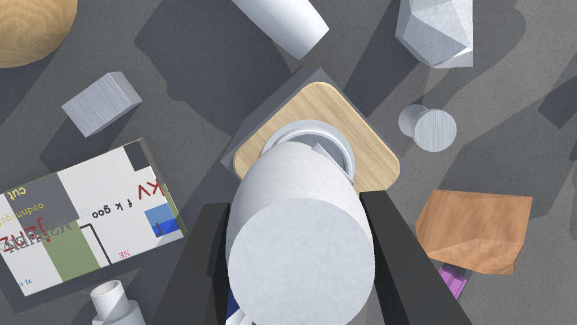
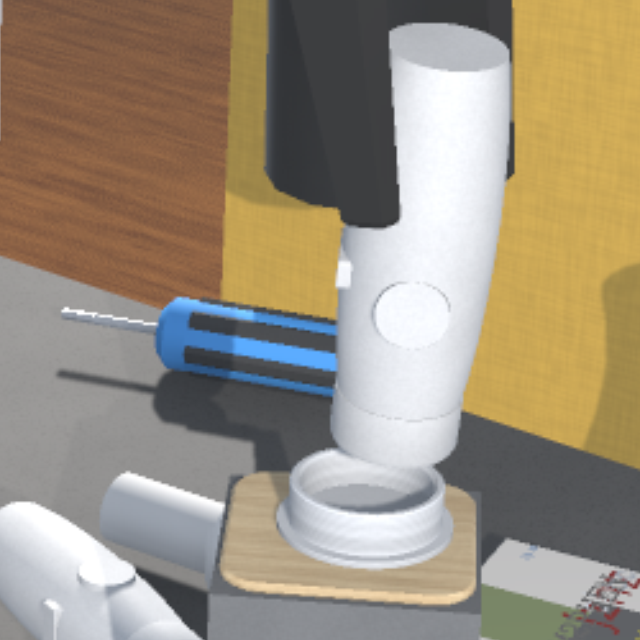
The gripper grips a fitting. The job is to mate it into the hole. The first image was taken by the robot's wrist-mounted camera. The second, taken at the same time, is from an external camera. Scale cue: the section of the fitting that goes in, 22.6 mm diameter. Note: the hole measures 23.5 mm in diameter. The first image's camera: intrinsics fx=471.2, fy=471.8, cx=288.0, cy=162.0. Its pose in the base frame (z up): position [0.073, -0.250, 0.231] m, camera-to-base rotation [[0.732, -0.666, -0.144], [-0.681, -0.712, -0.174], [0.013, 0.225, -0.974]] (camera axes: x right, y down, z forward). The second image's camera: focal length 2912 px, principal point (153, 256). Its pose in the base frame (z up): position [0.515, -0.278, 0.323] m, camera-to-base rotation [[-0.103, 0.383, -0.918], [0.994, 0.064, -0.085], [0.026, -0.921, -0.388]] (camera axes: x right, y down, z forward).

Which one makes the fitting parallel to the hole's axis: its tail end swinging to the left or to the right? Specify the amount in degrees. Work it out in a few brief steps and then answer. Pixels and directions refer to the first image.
Tip at (291, 178)
50 mm back along its center line: (296, 223)
If it were straight, that would be at (295, 244)
The difference has a component of 0.4 px to the right
At about 5.14 px/mm, that's 0.4 / 5.14 = 0.1 mm
Its tail end leans asin(0.1 / 50) = 0° that way
So: 0 deg
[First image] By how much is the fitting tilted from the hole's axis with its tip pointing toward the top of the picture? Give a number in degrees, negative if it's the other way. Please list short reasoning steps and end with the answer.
Tip at (291, 178)
50 mm back along its center line: (296, 223)
If it were straight, that would be at (295, 244)
The difference has a component of 21.4 px toward the top of the picture
At about 4.84 px/mm, that's 21.4 / 4.84 = 4.4 mm
Its tail end leans asin(4.4 / 50) = 5° that way, so its tip points toward the bottom of the picture
So: -5
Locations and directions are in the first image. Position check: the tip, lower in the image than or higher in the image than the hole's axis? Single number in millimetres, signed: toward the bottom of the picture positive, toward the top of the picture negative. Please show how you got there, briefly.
Tip at (291, 178), hole at (308, 173)
Gap along the axis ≈ 6.7 mm
Pushed straight in, it lands at (290, 173)
Its miss has a component of 0.4 px toward the top of the picture
Scale that way ≈ 3.1 px/mm
Offset = 0.4 / 3.1 = 0.1 mm
So: -0.1
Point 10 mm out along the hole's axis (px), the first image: (310, 182)
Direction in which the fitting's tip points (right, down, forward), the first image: [-0.01, -0.14, 0.99]
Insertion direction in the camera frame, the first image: [-0.01, -0.23, 0.97]
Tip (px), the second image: (392, 437)
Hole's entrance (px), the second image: (367, 479)
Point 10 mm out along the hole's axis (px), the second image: (370, 428)
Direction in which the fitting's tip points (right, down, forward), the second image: [-0.08, 0.89, 0.45]
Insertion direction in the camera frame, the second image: [-0.03, 0.92, 0.39]
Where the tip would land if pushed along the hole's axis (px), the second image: (390, 470)
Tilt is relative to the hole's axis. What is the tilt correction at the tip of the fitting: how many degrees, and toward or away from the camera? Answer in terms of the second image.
4° toward the camera
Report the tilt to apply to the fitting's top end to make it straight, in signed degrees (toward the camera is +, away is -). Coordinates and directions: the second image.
-4°
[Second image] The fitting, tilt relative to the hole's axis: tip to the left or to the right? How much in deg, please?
4 deg left
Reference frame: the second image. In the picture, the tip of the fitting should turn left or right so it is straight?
right
